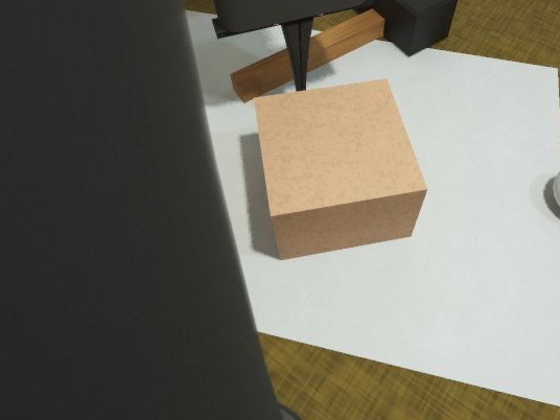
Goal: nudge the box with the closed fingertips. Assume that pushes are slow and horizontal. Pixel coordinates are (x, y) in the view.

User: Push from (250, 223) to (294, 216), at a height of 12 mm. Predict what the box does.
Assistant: It slides, and turns counterclockwise by about 10° (seen from above).

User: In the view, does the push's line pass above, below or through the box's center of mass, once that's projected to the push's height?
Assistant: Below it

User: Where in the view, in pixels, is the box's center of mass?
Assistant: (334, 168)

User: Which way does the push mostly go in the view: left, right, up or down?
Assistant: right
